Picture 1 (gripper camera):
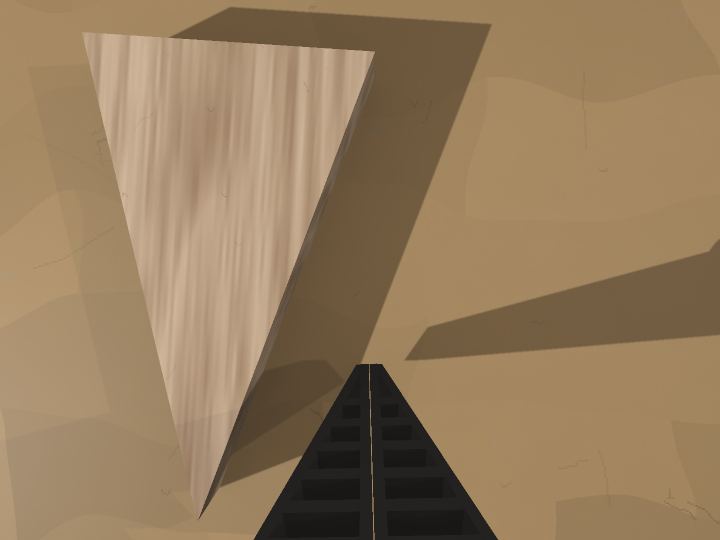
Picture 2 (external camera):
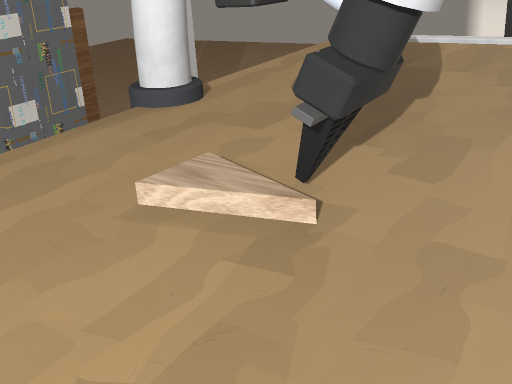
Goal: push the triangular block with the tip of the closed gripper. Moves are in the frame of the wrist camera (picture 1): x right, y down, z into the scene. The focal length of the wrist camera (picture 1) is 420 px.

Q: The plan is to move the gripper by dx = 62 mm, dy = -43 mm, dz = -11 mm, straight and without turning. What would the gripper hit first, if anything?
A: Nothing

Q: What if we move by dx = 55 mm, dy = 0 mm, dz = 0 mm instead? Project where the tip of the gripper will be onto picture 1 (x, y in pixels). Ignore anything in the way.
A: (563, 374)
